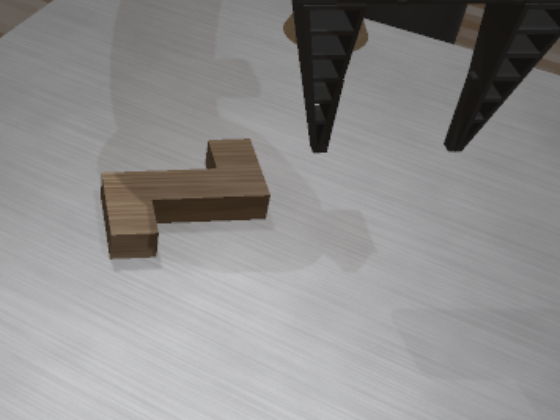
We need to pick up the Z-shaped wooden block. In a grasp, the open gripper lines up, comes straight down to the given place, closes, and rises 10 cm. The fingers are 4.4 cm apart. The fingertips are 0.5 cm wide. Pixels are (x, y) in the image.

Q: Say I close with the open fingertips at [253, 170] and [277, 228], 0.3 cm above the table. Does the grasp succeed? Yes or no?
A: No
